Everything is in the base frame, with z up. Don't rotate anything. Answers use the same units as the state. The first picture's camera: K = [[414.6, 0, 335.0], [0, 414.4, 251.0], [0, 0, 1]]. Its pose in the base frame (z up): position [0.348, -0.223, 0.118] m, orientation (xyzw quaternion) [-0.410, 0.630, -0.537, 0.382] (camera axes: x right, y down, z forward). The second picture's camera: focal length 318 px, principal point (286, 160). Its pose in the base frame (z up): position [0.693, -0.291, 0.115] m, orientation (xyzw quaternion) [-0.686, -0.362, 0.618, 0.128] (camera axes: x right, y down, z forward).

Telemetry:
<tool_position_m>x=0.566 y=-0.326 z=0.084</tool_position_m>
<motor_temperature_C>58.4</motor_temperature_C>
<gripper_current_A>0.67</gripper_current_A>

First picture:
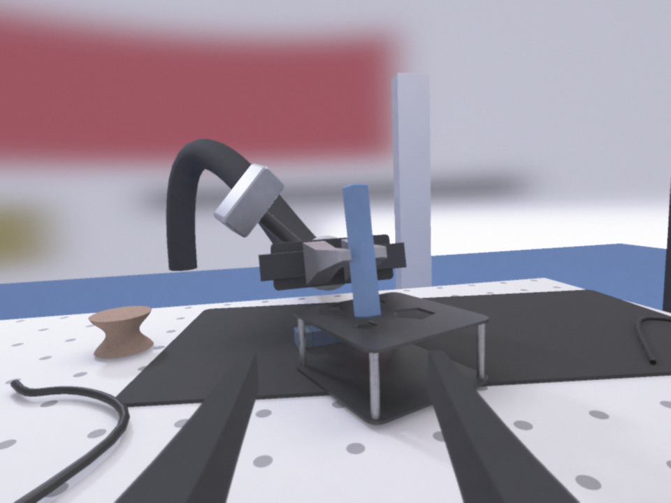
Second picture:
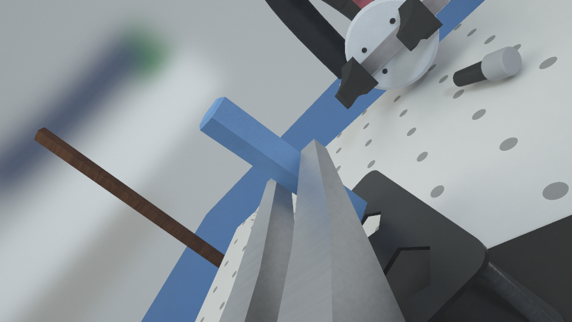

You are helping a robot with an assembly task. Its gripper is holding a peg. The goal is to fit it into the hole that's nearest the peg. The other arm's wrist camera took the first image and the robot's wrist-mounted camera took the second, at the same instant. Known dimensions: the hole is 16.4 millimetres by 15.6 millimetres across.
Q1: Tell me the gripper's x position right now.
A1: 0.566 m
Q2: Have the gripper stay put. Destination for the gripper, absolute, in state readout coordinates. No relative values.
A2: x=0.566 y=-0.326 z=0.084
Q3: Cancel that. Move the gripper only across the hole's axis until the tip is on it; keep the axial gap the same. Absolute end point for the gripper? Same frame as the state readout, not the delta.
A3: x=0.570 y=-0.325 z=0.084
